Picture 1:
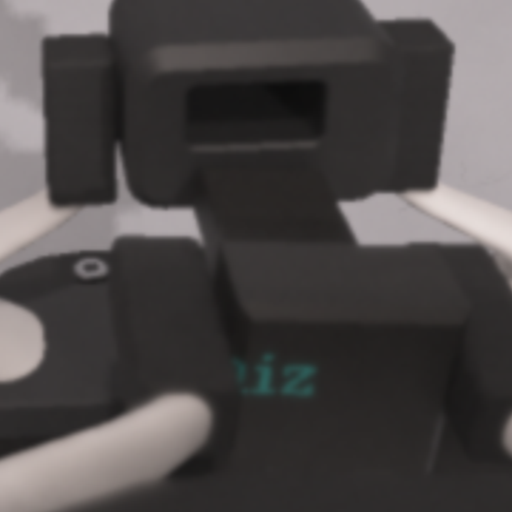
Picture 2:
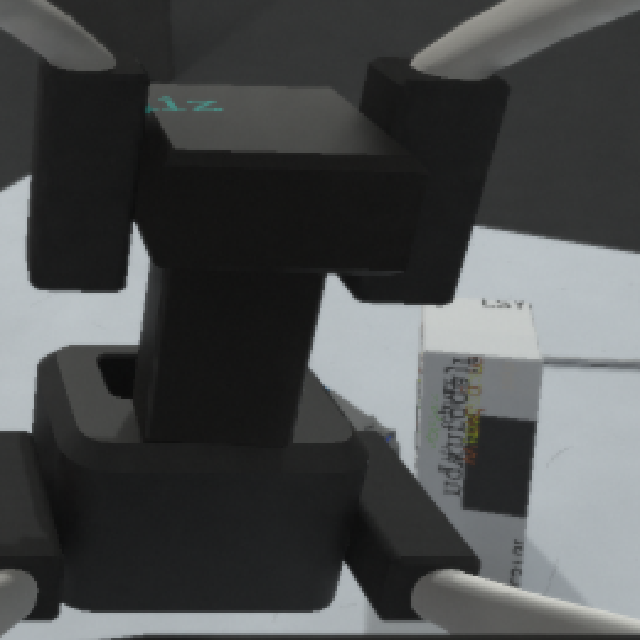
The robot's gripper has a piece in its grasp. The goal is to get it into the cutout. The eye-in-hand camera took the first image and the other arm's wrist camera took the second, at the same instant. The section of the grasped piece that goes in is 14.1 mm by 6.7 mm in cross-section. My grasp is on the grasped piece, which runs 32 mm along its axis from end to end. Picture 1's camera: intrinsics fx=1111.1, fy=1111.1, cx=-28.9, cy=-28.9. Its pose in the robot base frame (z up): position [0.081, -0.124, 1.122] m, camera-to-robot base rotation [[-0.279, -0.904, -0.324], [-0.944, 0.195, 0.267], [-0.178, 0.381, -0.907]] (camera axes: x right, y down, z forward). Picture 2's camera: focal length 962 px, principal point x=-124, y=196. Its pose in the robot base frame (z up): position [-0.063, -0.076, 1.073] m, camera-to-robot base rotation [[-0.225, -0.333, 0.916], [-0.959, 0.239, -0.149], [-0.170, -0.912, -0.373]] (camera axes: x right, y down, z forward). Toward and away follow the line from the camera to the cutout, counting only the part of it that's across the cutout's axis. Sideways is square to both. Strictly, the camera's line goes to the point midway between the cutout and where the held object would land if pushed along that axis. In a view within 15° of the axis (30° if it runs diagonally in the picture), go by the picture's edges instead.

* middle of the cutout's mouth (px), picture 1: x=255, y=115
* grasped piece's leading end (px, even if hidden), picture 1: x=257, y=190
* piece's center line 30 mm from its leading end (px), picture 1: x=334, y=385
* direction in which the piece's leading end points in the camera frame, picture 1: [0.01, -0.40, 0.92]
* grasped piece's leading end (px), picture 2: x=208, y=426
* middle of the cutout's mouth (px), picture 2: x=175, y=375
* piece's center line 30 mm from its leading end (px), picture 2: x=256, y=138
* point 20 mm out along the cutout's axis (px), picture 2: x=200, y=204
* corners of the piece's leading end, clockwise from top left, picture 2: x=137, y=407, x=267, y=413, x=284, y=447, x=147, y=440
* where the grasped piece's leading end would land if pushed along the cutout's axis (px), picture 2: x=207, y=430
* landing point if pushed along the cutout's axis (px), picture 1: x=256, y=188

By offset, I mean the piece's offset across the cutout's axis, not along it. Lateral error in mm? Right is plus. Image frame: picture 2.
3.9 mm

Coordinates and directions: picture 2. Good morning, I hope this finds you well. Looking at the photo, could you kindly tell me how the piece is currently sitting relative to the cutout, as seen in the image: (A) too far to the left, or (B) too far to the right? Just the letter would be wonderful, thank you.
B

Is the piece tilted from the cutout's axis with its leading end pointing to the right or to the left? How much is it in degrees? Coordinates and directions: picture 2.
0 deg

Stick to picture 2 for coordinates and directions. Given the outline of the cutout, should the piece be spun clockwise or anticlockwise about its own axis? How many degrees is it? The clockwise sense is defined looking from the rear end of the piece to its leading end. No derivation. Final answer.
anticlockwise, 5 deg

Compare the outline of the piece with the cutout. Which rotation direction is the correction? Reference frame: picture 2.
Counterclockwise

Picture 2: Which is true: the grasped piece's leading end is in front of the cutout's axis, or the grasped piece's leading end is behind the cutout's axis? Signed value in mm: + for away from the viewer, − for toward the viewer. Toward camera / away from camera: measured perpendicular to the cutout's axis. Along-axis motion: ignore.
-8.7

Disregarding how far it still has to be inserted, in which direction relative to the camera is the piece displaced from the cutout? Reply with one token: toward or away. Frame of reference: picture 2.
toward
